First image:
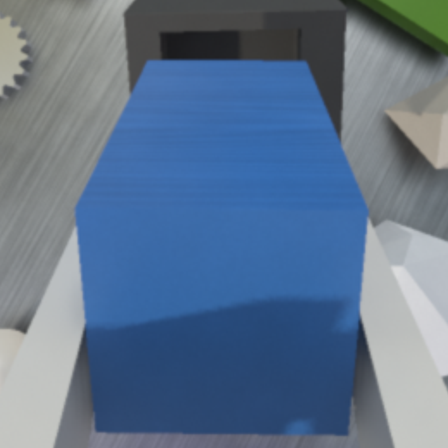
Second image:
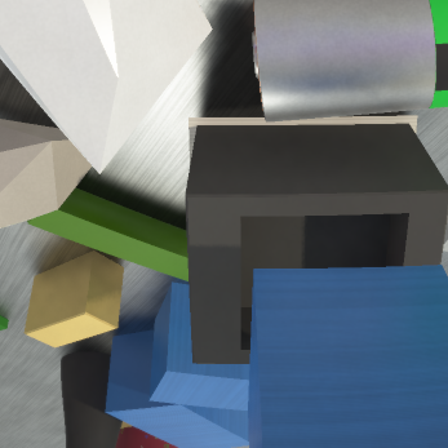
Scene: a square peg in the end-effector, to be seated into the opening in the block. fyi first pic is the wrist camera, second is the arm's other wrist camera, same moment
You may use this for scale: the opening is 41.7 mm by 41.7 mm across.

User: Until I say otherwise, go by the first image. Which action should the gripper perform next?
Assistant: Move the square peg 1.7 mm right and 1.7 mm toward the camera. Then push it straight in.

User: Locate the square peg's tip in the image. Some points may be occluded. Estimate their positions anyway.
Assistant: (226, 134)

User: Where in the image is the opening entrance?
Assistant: (231, 97)

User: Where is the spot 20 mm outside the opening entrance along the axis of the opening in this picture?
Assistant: (232, 120)

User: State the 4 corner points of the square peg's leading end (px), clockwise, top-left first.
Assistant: (147, 60), (305, 60), (299, 202), (154, 201)

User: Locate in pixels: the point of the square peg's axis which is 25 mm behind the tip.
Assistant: (225, 173)

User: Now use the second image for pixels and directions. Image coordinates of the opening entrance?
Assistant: (321, 286)

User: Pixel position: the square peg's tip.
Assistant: (341, 342)

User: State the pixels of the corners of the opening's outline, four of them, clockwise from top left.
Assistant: (240, 216), (409, 213), (393, 345), (240, 349)

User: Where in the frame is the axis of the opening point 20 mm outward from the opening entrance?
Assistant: (330, 333)

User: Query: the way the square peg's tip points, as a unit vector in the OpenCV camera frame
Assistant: [0.00, -0.27, 0.96]

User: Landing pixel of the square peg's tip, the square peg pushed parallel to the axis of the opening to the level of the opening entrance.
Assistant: (328, 280)

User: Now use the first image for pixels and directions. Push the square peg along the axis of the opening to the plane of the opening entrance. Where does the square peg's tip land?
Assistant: (226, 103)
